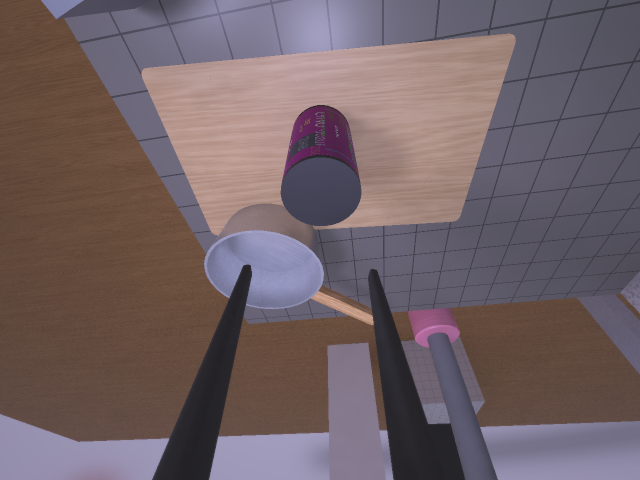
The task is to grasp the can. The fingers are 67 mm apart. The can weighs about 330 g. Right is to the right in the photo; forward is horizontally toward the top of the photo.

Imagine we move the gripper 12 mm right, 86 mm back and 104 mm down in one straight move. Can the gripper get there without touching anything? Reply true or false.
true
